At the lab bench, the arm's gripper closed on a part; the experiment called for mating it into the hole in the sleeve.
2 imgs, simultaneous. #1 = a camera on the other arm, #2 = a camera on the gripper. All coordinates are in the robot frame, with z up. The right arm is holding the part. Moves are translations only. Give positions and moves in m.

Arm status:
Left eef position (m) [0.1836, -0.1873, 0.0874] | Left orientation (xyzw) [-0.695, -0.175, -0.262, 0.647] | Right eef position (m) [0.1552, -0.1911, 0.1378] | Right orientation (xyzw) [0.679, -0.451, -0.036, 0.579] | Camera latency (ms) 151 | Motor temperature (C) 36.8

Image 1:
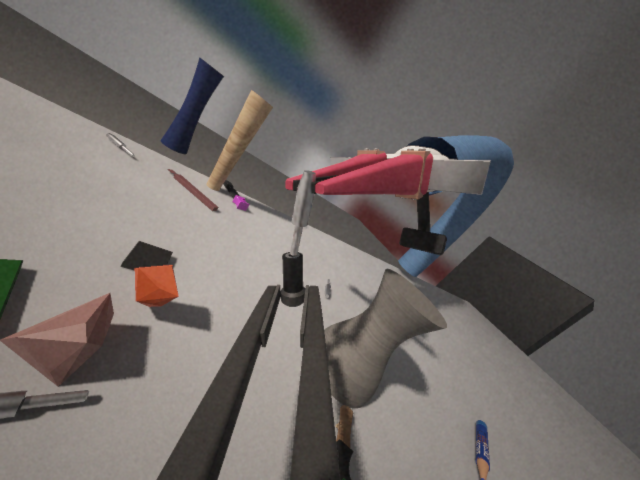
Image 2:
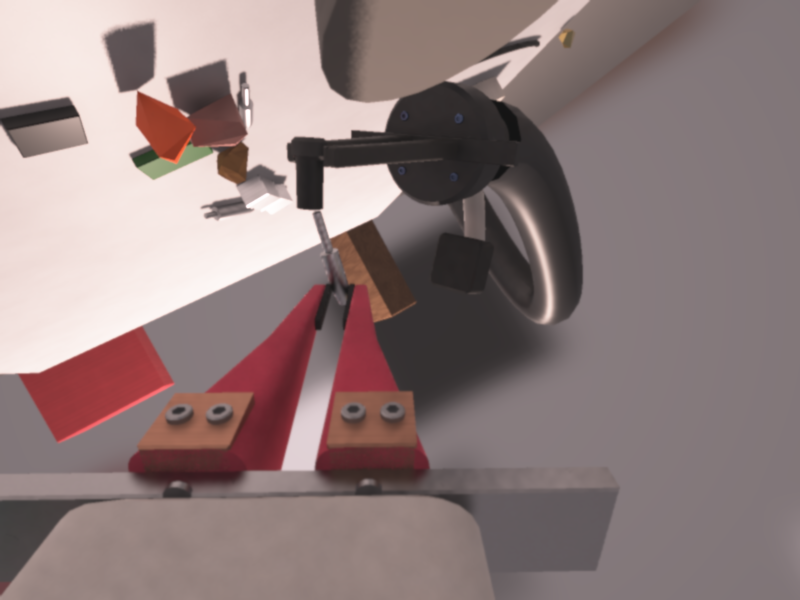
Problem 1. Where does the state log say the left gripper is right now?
[0.1836, -0.1873, 0.0874]

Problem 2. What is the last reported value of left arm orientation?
[-0.695, -0.175, -0.262, 0.647]
